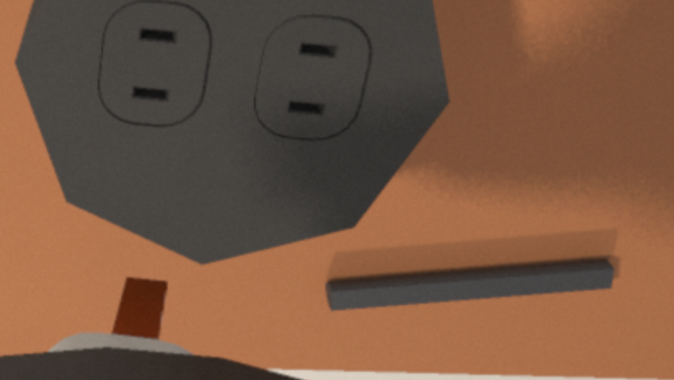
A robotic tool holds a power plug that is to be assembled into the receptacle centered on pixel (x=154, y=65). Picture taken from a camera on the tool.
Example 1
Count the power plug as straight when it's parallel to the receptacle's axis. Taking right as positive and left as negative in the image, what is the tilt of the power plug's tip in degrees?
9°
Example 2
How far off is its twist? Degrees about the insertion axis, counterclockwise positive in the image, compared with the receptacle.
+6
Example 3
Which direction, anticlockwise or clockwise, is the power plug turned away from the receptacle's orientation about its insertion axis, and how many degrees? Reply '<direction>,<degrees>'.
anticlockwise,6
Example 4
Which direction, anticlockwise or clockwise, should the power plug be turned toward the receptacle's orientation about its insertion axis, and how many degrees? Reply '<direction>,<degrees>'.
clockwise,6
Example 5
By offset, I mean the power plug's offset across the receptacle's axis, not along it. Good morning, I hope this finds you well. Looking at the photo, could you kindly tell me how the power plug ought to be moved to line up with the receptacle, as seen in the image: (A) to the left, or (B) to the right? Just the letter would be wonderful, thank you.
B
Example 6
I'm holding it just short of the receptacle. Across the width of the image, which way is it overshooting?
To the left.
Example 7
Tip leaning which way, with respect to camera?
Away from the camera.
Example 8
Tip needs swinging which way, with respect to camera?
Toward the camera.
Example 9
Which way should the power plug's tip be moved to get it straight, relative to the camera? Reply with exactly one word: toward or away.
toward
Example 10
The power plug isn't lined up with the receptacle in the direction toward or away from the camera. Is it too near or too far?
Too far
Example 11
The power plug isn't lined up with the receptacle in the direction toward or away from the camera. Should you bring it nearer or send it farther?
Nearer
